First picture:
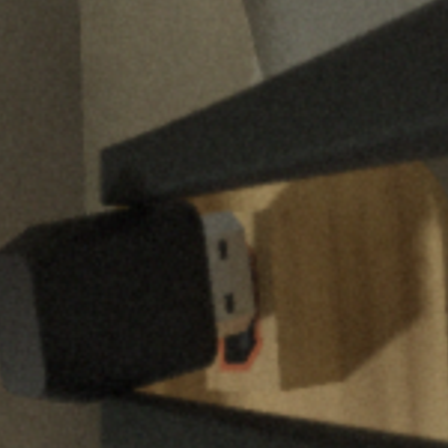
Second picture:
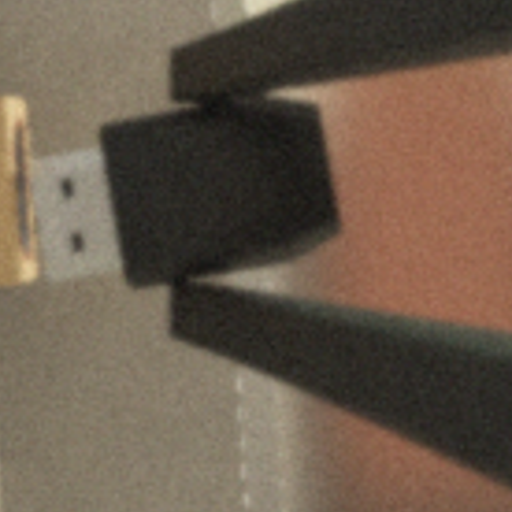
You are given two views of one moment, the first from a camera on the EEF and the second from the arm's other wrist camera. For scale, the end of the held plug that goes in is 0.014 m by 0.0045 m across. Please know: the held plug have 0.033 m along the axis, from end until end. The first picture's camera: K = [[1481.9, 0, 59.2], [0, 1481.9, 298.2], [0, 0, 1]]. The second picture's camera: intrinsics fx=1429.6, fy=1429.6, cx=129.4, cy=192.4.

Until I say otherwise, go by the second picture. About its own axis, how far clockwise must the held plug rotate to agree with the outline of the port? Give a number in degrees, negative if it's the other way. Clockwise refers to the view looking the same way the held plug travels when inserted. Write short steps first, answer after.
Across its tip, its midline runs from (27, 160) to (49, 282)
Matched to the port, that would run from (27, 160) to (50, 282)
So it's rolled about 2° clockwise
Final answer: -2
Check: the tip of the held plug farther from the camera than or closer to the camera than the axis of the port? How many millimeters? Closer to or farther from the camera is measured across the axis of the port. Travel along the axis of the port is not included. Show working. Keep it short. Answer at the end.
The second picture: tip at (38, 221), port at (21, 189)
The first picture: tip at (237, 270), port at (237, 302)
Let g be the gap along the axis, d the offset away from the second picture's camera, and s the offset downward in the second picture
s ≈ 3.8 mm
In the second picture it looks 1.7 mm out along the axis: 0.98 g + 0.19 d = 1.7
In the first picture it looks -0.3 mm out along the axis: 0.68 g + 0.73 d - 0.05 s = -0.3
Solving: g = 2.2 mm, d = -2.2 mm
Final answer: closer, 2.2 mm
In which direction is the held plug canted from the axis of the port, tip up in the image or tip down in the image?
down
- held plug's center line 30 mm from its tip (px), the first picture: (39, 319)
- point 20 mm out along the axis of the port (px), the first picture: (111, 314)
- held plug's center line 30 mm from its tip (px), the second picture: (300, 173)
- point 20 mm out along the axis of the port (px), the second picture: (194, 177)
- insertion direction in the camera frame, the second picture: [-0.99, 0.07, 0.12]
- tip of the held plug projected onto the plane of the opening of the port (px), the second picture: (20, 222)
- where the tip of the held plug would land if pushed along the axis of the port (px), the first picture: (250, 269)
